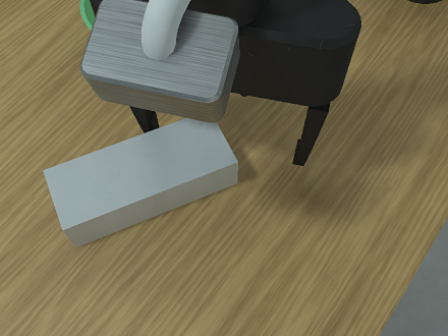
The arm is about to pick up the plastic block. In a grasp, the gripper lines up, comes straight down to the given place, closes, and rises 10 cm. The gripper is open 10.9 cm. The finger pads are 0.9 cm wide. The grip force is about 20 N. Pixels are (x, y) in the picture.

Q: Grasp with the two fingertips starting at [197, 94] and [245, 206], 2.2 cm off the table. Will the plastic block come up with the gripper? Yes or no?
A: Yes
